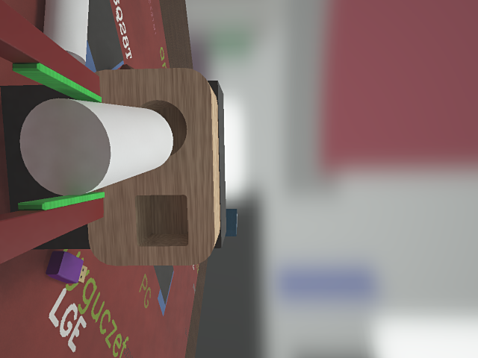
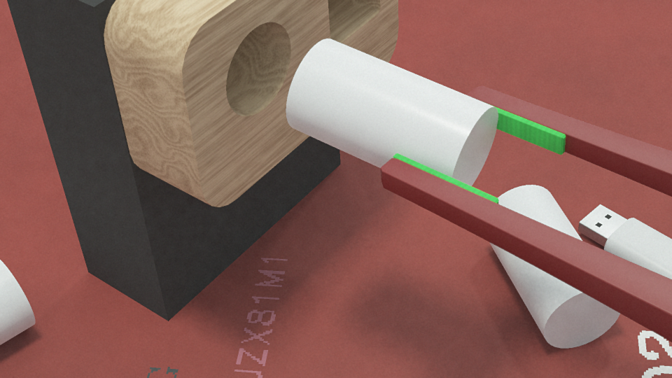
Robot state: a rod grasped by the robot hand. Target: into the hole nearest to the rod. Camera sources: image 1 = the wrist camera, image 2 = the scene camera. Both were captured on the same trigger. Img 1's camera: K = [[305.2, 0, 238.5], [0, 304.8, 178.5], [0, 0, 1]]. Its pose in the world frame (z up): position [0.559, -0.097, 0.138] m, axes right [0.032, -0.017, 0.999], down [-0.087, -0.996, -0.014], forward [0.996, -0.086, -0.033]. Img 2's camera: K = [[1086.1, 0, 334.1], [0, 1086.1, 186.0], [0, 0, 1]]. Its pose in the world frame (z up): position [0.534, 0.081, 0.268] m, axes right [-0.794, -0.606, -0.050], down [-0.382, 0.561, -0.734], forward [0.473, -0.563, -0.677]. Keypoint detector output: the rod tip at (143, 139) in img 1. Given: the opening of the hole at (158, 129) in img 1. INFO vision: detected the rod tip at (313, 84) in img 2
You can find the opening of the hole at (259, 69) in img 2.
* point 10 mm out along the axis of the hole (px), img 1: (151, 127)
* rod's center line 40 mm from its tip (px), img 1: (82, 146)
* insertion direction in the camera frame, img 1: [0.03, -0.09, 1.00]
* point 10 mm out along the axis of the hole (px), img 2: (288, 82)
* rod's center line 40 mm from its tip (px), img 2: (447, 142)
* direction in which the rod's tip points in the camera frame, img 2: [-0.84, -0.40, 0.36]
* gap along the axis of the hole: 14 mm
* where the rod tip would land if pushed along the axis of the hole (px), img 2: (272, 66)
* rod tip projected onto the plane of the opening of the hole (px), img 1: (153, 141)
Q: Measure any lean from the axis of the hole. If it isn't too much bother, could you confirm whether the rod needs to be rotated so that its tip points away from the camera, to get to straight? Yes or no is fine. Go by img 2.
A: Yes
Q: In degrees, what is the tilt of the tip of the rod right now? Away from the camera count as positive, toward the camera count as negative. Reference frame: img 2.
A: -7°
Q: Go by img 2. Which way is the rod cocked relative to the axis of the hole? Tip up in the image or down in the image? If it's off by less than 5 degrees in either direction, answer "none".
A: none
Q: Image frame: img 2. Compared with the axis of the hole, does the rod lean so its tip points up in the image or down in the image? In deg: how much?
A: 0 degrees
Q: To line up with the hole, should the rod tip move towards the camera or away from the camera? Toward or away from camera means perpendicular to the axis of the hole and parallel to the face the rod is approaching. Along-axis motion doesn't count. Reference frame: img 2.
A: towards
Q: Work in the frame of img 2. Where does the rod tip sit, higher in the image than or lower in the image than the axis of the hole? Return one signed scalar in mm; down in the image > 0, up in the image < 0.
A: -2
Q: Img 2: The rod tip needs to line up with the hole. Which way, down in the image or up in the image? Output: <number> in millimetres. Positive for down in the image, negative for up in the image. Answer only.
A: 2
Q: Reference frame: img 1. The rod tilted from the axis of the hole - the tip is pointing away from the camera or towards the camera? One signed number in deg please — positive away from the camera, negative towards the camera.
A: -4
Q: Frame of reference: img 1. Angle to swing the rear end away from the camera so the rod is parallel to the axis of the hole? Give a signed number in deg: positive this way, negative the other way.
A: -4
